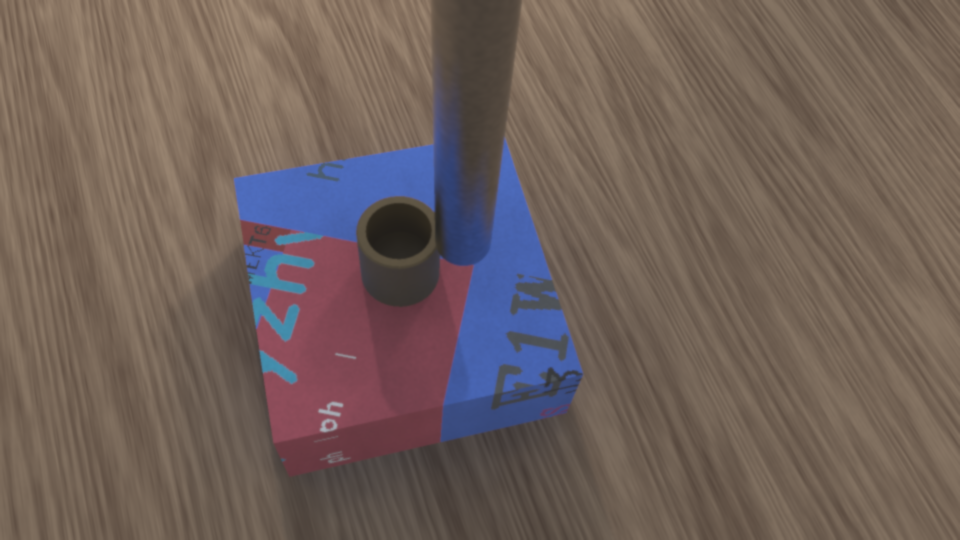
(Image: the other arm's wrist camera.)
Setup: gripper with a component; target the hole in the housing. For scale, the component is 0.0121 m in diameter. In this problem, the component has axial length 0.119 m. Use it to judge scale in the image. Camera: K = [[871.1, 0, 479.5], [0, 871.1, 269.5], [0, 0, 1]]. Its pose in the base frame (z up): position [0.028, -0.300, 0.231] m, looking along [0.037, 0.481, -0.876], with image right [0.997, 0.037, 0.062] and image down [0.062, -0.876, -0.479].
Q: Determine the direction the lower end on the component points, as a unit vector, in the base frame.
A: [0.02, 0.11, -0.99]
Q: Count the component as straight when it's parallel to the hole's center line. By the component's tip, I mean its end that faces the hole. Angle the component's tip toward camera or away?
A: toward
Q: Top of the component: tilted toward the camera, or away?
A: Toward
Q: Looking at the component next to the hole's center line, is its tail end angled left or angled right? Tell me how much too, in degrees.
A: left, 1°
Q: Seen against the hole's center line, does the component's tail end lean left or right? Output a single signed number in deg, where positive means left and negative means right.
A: 1
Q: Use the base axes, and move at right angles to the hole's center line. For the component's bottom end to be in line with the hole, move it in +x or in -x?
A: -x
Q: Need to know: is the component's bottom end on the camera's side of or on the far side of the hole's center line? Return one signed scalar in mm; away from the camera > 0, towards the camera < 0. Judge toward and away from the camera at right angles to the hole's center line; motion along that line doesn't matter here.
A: -4
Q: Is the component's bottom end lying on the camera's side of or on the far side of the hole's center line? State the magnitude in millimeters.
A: camera's side, 4 mm
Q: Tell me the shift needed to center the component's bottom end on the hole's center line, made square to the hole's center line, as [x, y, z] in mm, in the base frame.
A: [-14.2, 3.6, 0.0]
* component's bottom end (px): (463, 240)
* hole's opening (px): (398, 230)
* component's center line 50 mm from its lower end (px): (470, 113)
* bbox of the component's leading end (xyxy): [435, 215, 491, 266]
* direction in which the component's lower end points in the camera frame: [-0.04, 0.38, 0.92]
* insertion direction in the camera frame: [-0.06, 0.48, 0.88]
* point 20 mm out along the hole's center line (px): (396, 178)
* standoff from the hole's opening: 4 mm
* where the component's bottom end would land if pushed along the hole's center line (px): (462, 249)
